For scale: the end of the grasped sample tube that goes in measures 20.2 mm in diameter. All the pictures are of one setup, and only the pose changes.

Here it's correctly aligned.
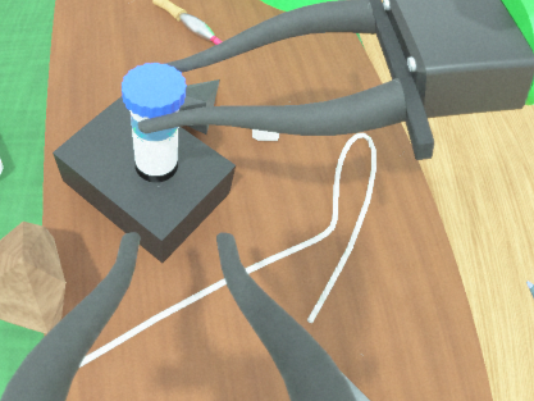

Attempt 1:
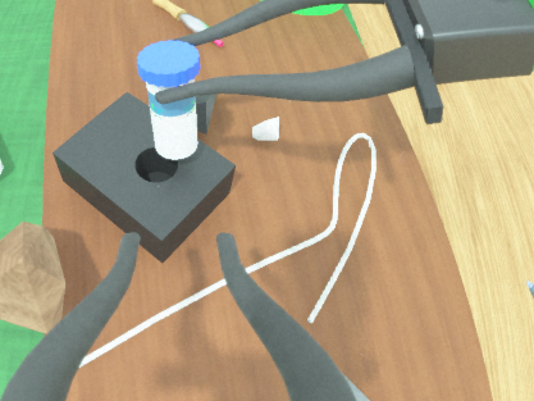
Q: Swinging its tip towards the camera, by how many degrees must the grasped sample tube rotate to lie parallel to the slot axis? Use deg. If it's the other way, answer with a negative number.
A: -8
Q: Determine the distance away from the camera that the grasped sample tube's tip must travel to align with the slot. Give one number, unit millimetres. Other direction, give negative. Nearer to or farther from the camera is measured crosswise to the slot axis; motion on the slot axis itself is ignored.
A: -5
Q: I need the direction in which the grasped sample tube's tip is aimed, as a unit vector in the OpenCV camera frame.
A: [0.06, 0.53, 0.85]

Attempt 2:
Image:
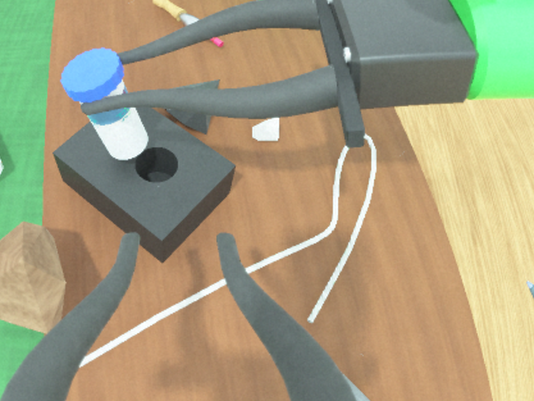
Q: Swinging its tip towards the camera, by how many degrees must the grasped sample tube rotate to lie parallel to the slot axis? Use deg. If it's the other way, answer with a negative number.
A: -2
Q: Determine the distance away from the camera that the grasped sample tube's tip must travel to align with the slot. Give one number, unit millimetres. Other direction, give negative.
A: -8
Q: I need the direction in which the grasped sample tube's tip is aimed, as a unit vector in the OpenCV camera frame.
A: [0.22, 0.40, 0.89]

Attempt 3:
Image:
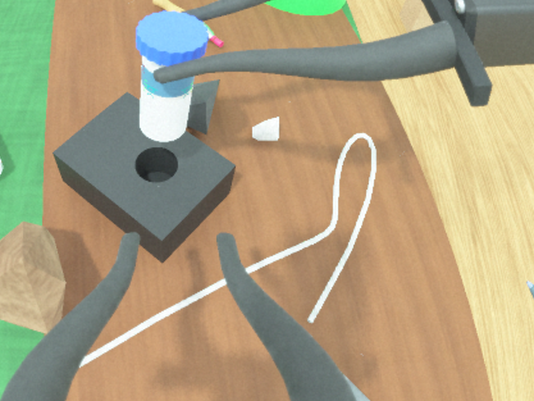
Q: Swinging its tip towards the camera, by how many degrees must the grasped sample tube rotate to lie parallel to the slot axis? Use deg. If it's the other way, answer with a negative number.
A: -2
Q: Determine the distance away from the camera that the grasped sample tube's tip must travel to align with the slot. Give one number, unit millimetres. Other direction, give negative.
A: 0
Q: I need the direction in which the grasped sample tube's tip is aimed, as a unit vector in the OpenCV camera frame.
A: [-0.09, 0.43, 0.90]
